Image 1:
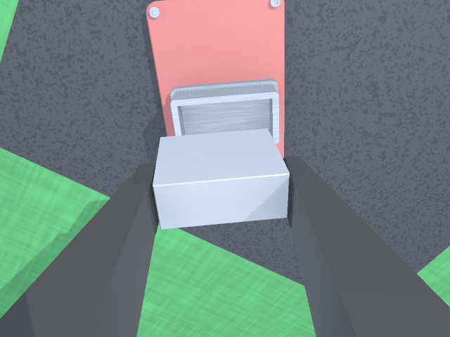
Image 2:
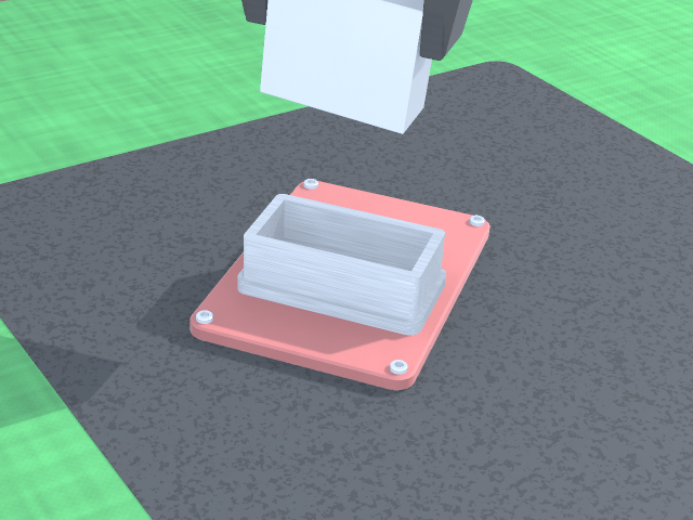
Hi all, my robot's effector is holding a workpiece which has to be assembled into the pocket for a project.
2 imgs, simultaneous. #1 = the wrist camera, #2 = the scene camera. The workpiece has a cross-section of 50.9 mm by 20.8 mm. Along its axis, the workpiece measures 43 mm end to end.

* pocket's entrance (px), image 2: (345, 234)
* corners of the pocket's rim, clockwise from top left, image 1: (177, 106), (272, 98), (273, 139), (183, 146)
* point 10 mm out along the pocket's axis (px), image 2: (346, 209)
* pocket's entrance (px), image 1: (226, 123)
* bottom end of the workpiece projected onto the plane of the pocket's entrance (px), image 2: (335, 223)
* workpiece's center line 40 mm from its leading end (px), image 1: (222, 198)

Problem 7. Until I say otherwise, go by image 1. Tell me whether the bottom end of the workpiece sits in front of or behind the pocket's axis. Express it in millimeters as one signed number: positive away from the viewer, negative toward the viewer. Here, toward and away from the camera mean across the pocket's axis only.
-4.5

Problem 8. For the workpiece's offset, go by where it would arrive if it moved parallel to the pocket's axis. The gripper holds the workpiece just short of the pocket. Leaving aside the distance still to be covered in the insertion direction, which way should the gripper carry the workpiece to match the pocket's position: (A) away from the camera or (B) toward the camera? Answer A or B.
A
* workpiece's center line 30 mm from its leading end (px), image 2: (352, 17)
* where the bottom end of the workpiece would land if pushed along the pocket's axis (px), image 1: (216, 116)

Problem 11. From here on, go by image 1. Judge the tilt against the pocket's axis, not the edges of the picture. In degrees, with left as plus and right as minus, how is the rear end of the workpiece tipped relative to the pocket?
-4°

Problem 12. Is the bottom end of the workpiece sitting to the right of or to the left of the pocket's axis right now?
left

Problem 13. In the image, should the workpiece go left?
No
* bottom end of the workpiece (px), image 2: (342, 100)
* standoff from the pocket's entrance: 48.2 mm
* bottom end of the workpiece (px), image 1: (215, 151)
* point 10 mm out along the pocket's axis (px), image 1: (226, 129)

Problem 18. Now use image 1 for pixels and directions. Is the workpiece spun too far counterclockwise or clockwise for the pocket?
Clockwise

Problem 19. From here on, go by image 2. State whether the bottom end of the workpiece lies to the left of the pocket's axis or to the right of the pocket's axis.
left

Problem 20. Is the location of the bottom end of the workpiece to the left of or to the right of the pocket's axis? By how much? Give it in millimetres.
left, 3.7 mm

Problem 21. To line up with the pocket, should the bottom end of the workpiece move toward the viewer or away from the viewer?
toward

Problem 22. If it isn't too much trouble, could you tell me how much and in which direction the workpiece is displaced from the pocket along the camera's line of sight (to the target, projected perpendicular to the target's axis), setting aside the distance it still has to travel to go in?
6.4 mm away from the camera
